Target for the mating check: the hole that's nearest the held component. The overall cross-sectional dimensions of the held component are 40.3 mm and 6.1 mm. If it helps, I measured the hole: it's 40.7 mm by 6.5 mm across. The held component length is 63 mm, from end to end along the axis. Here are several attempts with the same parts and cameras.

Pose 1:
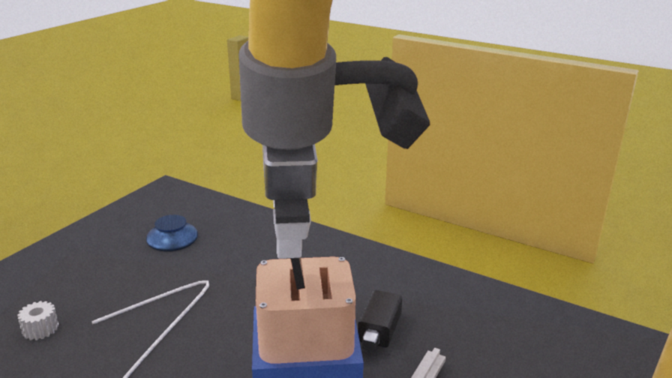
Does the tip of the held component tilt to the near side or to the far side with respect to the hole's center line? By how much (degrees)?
far side, 5°
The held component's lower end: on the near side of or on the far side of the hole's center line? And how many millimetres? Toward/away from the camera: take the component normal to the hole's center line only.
near side, 2.3 mm
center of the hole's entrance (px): (294, 283)
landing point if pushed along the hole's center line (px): (299, 285)
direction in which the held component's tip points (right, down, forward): [0.13, 0.83, 0.54]

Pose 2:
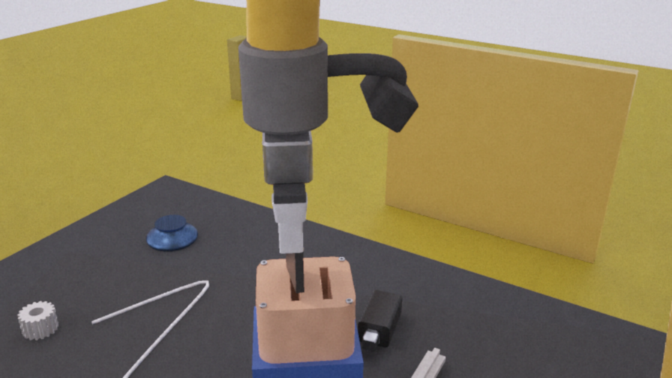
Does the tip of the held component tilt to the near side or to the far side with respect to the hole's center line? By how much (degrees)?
near side, 4°
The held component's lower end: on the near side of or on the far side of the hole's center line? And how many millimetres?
0.0 mm
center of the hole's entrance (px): (294, 283)
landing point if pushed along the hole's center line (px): (295, 283)
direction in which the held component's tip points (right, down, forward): [0.01, 0.92, 0.39]

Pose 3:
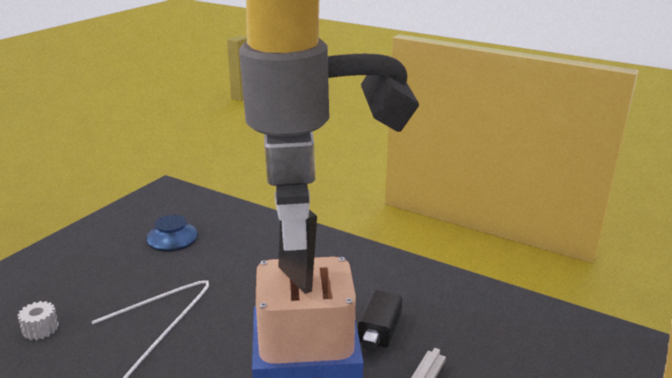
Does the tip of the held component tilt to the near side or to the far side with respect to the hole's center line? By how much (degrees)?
near side, 1°
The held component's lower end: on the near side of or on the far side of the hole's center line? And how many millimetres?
far side, 2.4 mm
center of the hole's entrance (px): (294, 283)
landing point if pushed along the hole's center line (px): (294, 282)
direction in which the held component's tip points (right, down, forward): [-0.07, 0.90, 0.43]
